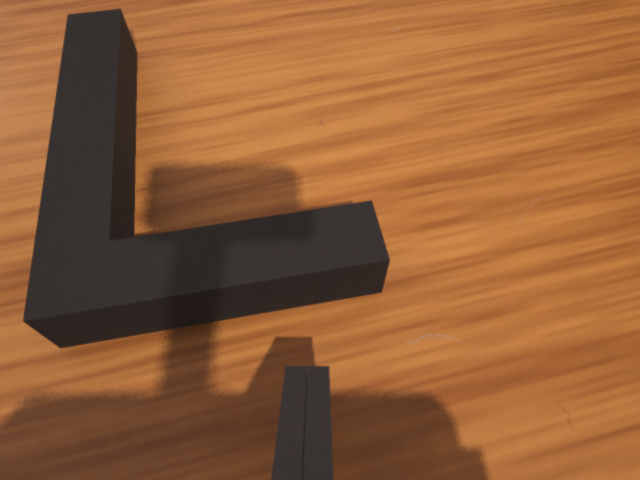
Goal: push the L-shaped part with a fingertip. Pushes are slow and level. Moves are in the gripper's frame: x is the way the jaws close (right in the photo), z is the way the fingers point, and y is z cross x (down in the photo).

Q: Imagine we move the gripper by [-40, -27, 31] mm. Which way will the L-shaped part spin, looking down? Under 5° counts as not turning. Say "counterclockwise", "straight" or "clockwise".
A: straight

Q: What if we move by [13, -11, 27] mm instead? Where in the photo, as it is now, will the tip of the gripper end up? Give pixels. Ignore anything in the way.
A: [350, 312]

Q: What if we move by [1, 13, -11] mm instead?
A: [309, 462]

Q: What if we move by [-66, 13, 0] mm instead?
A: [66, 433]
